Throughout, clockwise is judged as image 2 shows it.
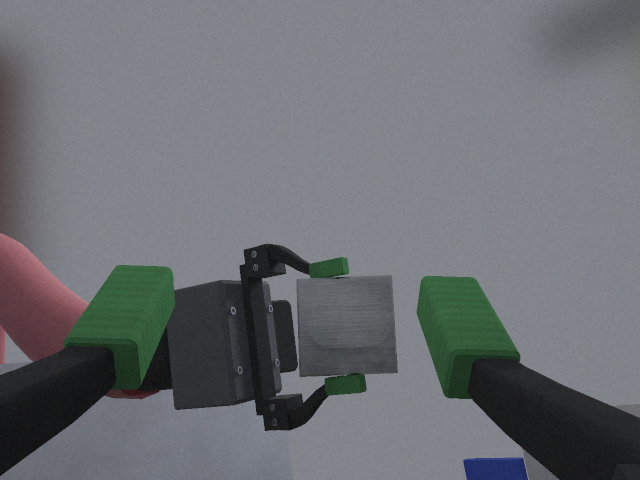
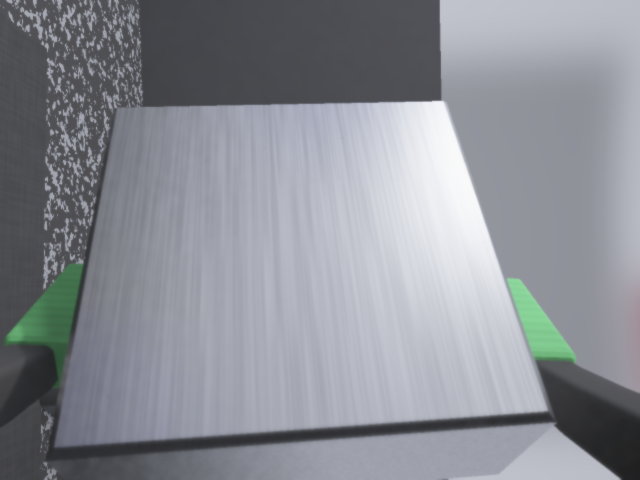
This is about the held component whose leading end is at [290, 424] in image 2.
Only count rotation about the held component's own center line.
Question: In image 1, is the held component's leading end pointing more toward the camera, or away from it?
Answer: Toward
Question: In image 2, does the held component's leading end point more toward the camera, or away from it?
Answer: Away
